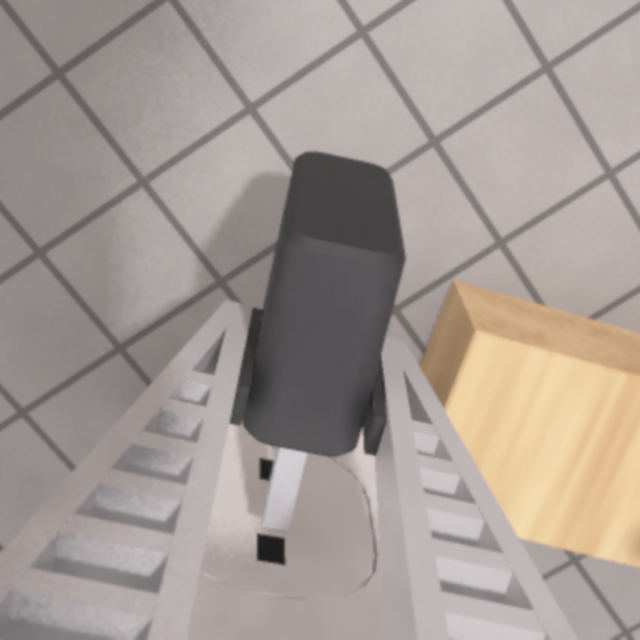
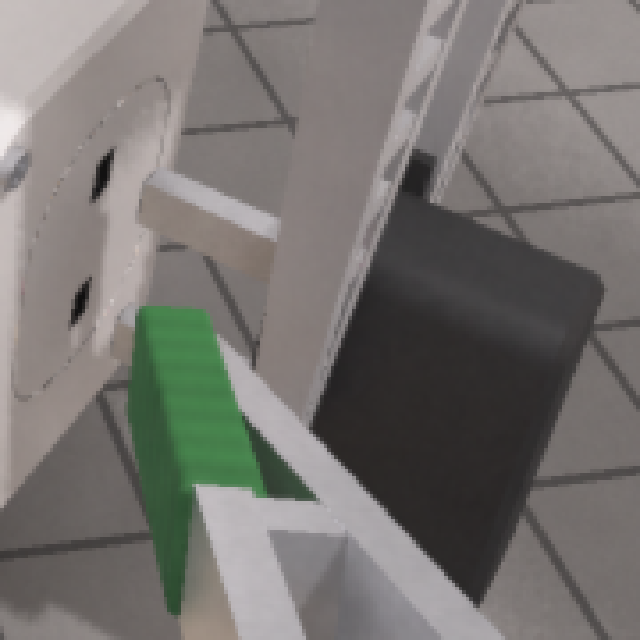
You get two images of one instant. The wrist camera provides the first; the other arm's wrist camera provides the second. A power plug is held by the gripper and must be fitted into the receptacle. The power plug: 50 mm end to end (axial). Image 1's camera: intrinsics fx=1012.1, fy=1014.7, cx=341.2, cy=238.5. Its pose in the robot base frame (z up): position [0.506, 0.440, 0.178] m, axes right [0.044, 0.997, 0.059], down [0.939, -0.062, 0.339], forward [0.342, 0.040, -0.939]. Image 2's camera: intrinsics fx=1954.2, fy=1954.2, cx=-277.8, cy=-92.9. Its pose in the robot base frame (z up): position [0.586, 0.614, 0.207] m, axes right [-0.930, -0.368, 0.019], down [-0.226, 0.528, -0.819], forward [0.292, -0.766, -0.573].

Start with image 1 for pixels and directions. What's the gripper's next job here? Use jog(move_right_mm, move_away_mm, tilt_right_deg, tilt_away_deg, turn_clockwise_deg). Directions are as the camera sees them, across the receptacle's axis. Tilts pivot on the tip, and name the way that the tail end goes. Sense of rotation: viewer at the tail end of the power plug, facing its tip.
jog(-0.1, 0.0, 2, 1, -3)
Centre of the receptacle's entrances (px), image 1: (271, 507)
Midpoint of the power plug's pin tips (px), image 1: (279, 478)
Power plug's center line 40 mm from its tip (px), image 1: (332, 255)
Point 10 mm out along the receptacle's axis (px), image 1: (285, 456)
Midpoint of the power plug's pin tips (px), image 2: (131, 262)
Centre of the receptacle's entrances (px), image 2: (91, 240)
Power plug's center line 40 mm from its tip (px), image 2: (451, 415)
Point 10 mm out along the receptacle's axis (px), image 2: (163, 277)
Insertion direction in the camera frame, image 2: [-0.78, -0.37, 0.50]
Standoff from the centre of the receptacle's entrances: 0.0056 m
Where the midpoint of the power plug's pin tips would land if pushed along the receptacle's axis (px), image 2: (90, 241)
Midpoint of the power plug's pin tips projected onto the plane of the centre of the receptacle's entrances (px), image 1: (272, 507)
